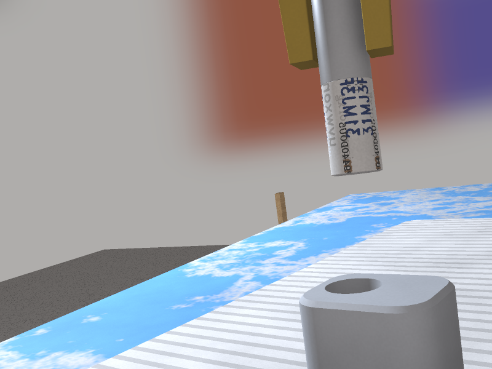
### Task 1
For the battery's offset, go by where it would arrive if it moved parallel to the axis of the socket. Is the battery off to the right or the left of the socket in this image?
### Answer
The right

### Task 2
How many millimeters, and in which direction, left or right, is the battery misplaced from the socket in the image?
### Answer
6 mm, right

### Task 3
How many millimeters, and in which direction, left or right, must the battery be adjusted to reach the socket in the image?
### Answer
6 mm, left

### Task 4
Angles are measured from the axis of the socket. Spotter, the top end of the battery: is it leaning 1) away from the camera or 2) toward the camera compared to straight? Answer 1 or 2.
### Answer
1

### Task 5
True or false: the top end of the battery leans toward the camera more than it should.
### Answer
False
